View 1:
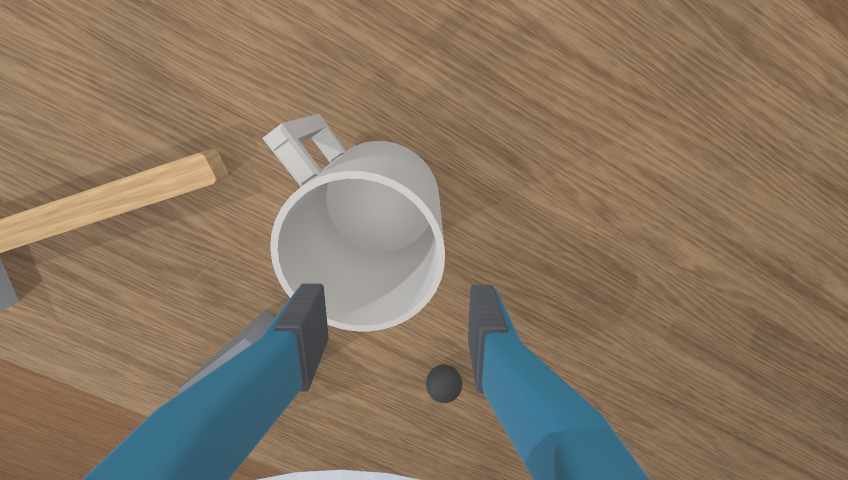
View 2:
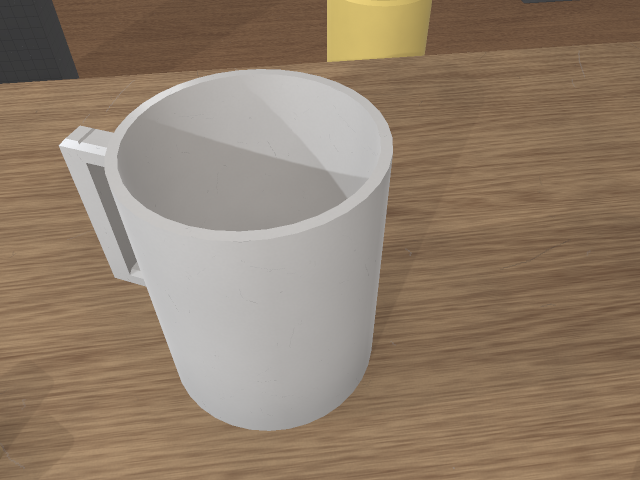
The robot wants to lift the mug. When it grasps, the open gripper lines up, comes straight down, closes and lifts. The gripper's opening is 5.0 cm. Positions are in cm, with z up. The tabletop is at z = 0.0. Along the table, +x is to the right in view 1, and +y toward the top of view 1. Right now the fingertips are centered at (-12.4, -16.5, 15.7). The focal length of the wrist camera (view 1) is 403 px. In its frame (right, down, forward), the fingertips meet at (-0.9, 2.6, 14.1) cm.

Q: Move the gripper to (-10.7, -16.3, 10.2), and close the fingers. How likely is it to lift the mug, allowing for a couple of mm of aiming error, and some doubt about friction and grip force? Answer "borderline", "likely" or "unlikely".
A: borderline

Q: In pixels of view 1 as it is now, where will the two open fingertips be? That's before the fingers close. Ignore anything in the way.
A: (388, 248) and (493, 249)

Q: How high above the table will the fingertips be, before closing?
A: 10.2 cm

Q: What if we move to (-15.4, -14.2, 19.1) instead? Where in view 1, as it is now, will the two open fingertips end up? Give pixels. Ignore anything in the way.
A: (171, 305) and (367, 306)

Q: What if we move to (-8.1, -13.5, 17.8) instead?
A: (456, 260) and (637, 261)
